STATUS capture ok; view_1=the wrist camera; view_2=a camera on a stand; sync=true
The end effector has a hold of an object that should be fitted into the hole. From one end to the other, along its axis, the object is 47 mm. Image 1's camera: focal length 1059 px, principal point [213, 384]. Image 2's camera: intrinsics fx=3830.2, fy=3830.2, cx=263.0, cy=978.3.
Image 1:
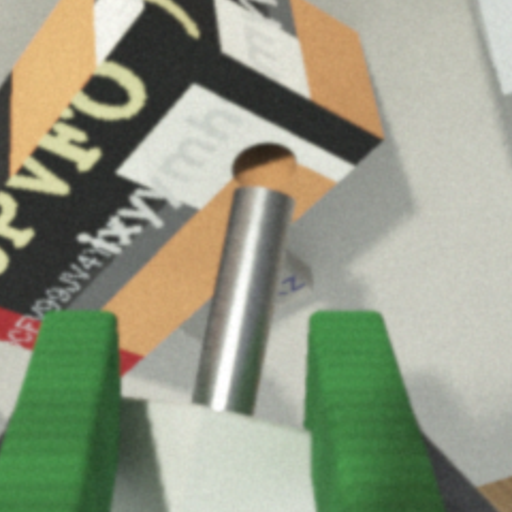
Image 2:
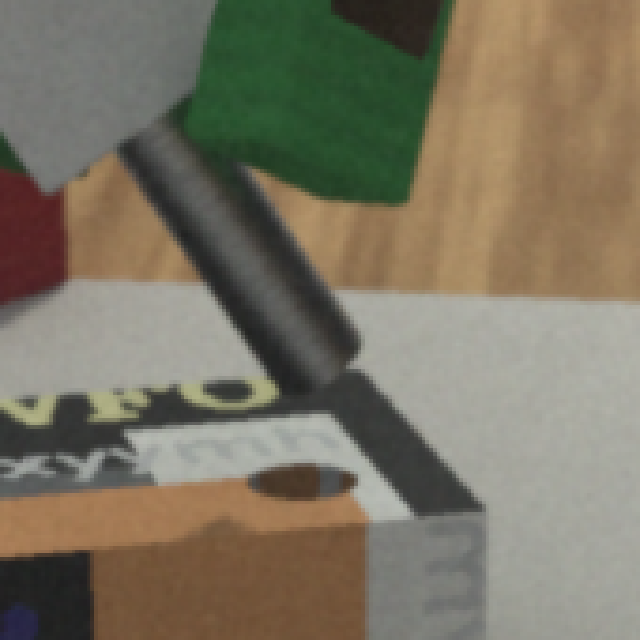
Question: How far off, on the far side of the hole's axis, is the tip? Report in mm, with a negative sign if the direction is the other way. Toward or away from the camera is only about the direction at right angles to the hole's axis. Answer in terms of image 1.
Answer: -3.7

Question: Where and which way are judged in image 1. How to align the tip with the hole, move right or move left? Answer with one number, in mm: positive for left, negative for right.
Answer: -0.5

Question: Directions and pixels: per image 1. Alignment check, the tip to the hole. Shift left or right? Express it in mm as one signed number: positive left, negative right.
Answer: -0.5

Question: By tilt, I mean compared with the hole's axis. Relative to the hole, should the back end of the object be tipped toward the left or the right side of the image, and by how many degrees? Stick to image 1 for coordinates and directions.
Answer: Toward the right side, 20 degrees

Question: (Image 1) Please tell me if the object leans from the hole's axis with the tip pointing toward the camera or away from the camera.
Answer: toward

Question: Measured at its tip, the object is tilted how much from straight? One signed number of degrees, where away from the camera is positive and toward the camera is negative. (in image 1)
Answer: -27°
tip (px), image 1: [264, 196]
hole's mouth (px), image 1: [264, 166]
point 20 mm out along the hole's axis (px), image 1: [284, 288]
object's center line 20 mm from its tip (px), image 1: [232, 356]
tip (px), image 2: [319, 362]
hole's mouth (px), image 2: [302, 481]
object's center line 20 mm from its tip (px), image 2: [181, 159]
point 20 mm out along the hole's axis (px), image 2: [299, 226]
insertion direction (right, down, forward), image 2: [0.01, 0.90, 0.45]
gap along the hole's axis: 8.4 mm
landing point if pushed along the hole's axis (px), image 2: [320, 467]
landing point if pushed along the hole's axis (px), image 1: [257, 147]

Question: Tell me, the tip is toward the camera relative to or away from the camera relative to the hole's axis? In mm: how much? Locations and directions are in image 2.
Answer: away, 3.4 mm
